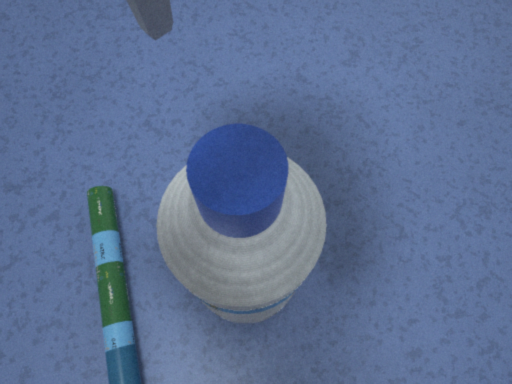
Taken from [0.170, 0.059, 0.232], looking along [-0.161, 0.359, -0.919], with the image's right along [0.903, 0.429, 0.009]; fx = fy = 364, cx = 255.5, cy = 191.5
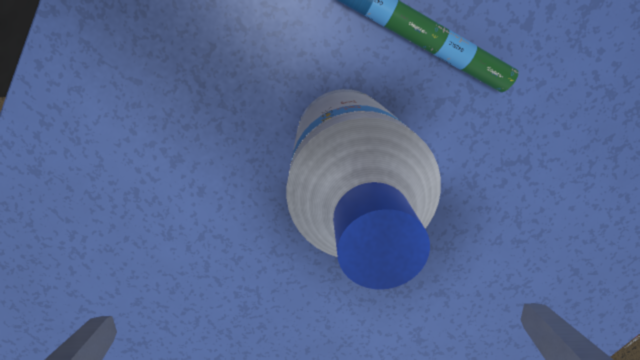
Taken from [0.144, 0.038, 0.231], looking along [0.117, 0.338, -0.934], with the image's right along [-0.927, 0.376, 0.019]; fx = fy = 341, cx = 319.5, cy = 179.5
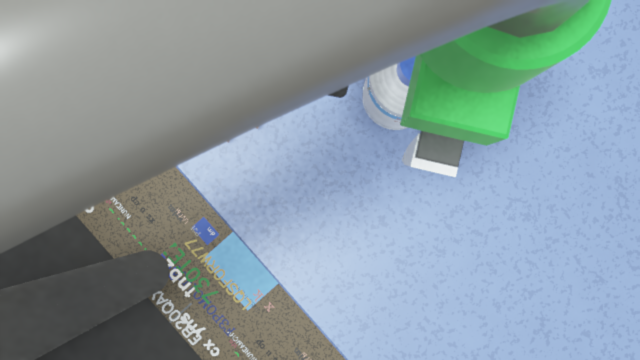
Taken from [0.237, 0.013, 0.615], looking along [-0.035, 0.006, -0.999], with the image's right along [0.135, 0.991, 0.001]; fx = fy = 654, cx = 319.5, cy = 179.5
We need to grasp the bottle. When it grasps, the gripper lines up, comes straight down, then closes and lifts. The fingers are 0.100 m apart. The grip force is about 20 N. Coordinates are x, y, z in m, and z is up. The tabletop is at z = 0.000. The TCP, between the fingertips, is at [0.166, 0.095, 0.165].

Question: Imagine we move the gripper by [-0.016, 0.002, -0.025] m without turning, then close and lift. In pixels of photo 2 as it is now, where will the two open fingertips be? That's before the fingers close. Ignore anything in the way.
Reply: [206, 252] and [529, 243]

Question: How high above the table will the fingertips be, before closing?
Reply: 0.140 m

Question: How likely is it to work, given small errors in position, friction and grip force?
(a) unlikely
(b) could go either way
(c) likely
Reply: c
